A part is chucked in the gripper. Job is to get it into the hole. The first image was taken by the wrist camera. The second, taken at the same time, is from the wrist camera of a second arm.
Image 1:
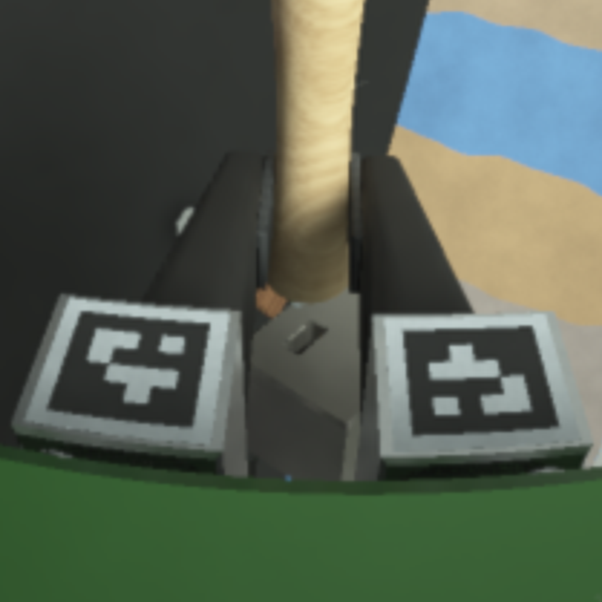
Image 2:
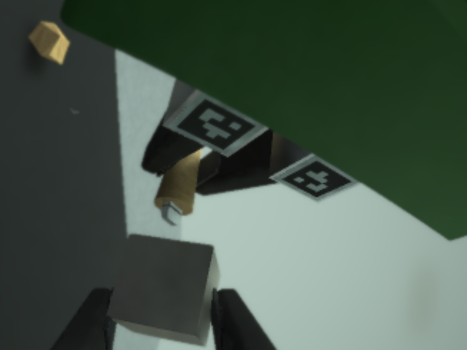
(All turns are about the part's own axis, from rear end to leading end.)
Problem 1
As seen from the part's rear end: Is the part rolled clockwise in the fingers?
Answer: No
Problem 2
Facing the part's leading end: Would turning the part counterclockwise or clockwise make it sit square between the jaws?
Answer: Counterclockwise
